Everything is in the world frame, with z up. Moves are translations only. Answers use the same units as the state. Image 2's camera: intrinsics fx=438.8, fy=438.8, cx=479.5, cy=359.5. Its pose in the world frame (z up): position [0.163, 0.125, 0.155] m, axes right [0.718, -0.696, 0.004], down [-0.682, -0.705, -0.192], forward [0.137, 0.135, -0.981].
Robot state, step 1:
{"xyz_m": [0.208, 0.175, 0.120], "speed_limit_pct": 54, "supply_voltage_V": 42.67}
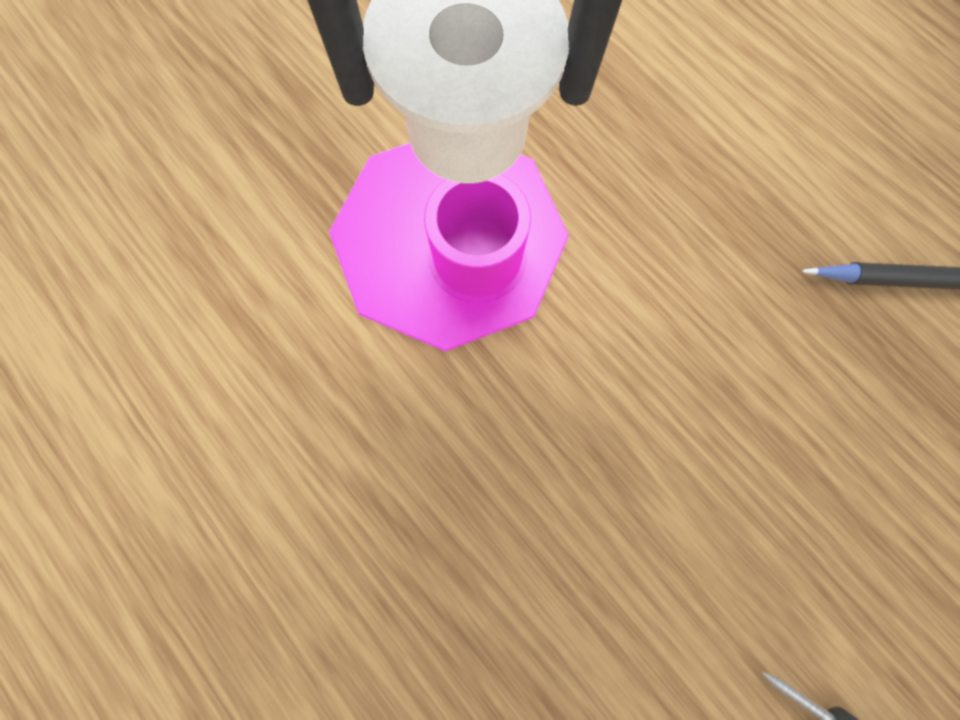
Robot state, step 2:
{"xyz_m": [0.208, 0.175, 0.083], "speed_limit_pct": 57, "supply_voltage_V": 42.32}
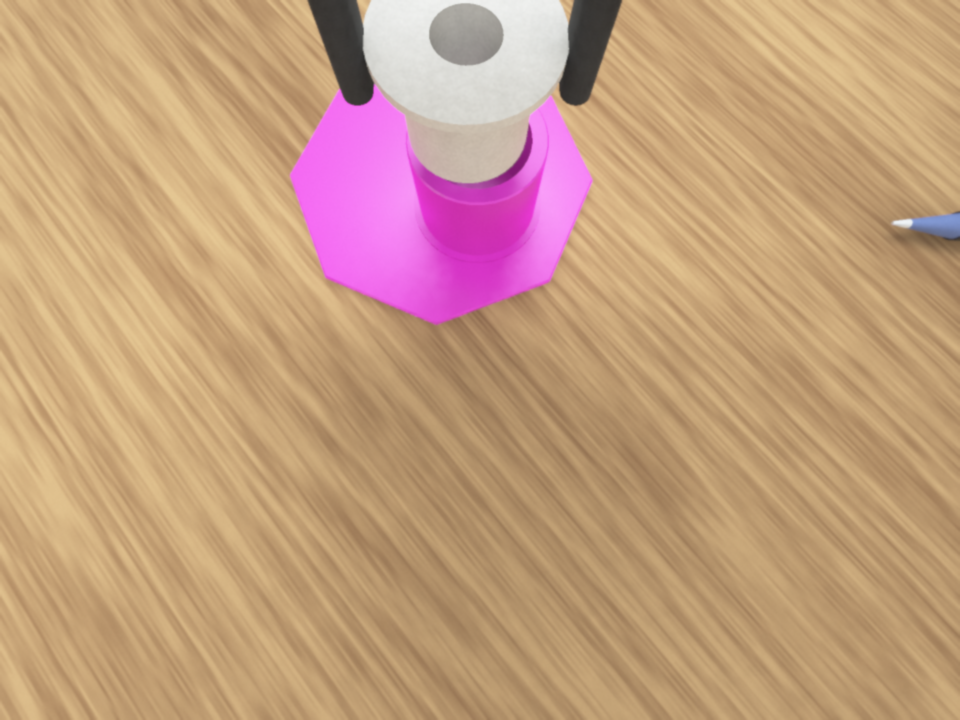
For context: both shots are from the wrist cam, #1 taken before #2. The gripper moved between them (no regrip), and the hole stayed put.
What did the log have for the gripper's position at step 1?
[0.208, 0.175, 0.120]

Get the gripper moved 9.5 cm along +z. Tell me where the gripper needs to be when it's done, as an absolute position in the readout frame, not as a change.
[0.208, 0.175, 0.178]

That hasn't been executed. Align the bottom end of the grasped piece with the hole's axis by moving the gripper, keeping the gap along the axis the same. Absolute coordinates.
[0.212, 0.176, 0.083]
